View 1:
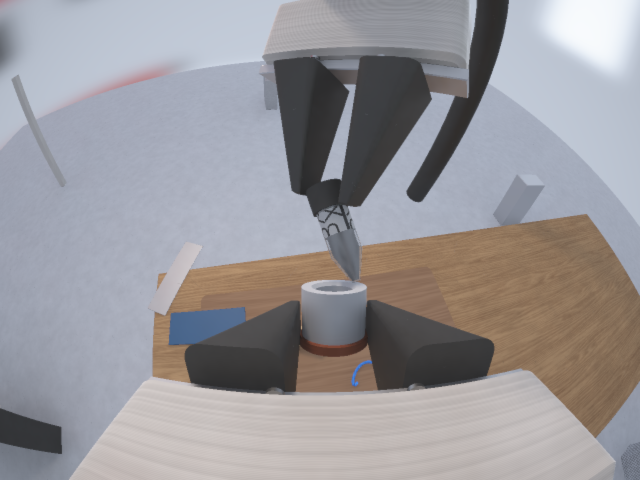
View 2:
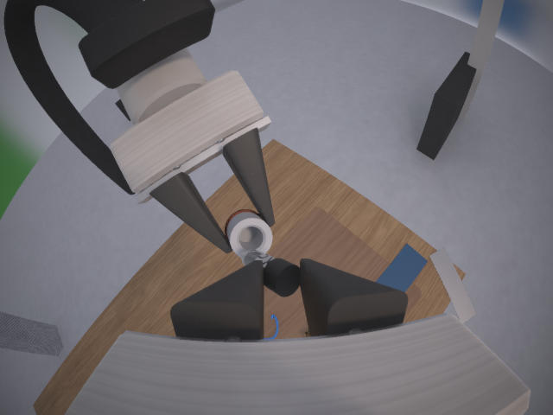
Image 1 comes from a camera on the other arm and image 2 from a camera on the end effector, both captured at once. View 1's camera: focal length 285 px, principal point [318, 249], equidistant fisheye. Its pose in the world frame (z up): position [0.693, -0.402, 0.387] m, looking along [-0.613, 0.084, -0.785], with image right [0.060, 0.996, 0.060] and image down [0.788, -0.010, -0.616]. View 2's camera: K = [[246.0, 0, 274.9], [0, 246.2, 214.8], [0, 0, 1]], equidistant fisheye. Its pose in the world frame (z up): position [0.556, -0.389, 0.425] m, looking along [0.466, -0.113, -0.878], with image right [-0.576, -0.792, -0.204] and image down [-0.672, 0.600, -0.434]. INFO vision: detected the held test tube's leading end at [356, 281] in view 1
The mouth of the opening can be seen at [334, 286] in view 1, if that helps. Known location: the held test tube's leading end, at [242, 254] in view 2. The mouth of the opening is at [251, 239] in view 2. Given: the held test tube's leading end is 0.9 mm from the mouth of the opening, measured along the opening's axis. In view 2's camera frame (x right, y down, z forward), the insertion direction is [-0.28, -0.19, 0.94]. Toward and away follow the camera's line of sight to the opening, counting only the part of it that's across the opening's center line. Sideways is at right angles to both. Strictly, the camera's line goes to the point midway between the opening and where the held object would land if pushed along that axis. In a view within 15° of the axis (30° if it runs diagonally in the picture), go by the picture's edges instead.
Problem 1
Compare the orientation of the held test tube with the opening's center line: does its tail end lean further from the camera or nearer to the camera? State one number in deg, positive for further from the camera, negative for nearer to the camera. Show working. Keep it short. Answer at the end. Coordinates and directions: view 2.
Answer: Tip at [242, 254]
30 mm back along its center line: [269, 270]
If it were straight, that would be at [251, 272]
The difference has a component of 8.1 px further from the camera
At about 1.57 px/mm, that's 8.1 / 1.57 = 5.2 mm
Its tail end leans asin(5.2 / 30) = 10° that way, so its tip points nearer to the camera
So: 10
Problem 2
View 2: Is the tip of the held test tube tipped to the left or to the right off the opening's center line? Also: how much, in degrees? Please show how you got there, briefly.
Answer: Tip at [242, 254]
30 mm back along its center line: [269, 270]
If it were straight, that would be at [251, 272]
The difference has a component of 17.3 px to the right
At about 1.77 px/mm, that's 17.3 / 1.77 = 9.8 mm
Its tail end leans asin(9.8 / 30) = 19° that way, so its tip points to the left
So: 19° left
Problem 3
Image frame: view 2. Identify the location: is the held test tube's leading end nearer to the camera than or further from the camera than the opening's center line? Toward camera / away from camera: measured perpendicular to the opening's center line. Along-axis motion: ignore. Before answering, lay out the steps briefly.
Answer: View 2: tip at [242, 254], opening at [251, 239]
View 1: tip at [356, 281], opening at [334, 286]
Let g be the gap along the axis, d the offset away from view 2's camera, and s the offset to the right in view 2
s ≈ -10.2 mm
In view 2 it looks 5.2 mm out along the axis: 0.34 g + 0.94 d + 0.09 s = 5.2
In view 1 it looks 2.2 mm out along the axis: 0.97 g + 0.22 d = 2.2
Solving: g = 0.9 mm, d = 6.2 mm
So: Further
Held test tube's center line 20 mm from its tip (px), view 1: [342, 240]
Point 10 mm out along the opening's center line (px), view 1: [334, 263]
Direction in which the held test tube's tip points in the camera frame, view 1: [0.31, 0.94, -0.11]
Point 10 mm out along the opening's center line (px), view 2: [254, 243]
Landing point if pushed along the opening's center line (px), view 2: [242, 254]
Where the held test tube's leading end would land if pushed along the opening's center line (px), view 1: [356, 283]
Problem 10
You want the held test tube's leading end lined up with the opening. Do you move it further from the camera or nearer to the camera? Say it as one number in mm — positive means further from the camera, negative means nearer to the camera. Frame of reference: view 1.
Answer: -6.4
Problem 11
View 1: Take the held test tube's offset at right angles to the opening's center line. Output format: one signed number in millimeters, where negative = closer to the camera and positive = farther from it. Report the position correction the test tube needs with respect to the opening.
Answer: -6.4
